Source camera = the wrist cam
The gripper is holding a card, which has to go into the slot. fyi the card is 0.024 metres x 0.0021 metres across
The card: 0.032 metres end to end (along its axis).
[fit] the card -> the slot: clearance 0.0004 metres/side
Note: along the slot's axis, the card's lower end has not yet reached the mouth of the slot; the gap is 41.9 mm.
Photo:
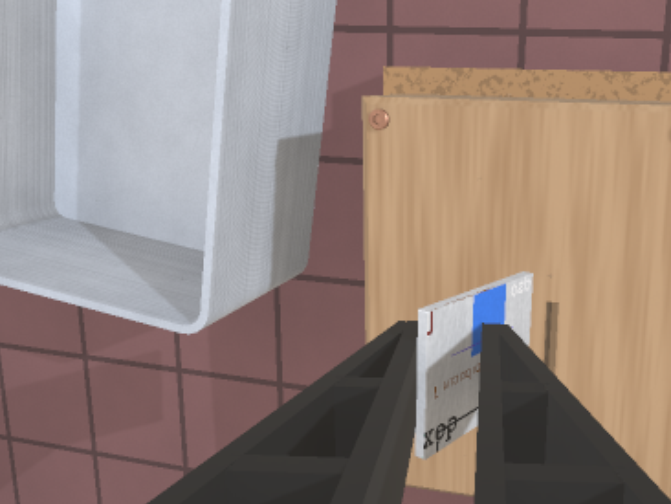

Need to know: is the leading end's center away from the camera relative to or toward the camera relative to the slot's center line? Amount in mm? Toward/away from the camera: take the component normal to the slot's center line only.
toward, 18.8 mm

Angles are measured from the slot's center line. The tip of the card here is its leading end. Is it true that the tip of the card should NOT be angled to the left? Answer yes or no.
no

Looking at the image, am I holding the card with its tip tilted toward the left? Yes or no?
No
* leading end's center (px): [525, 333]
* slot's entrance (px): [550, 349]
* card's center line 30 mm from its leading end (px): [429, 382]
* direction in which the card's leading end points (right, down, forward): [0.56, -0.14, 0.82]
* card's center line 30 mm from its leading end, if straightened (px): [494, 402]
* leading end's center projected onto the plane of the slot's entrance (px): [551, 274]
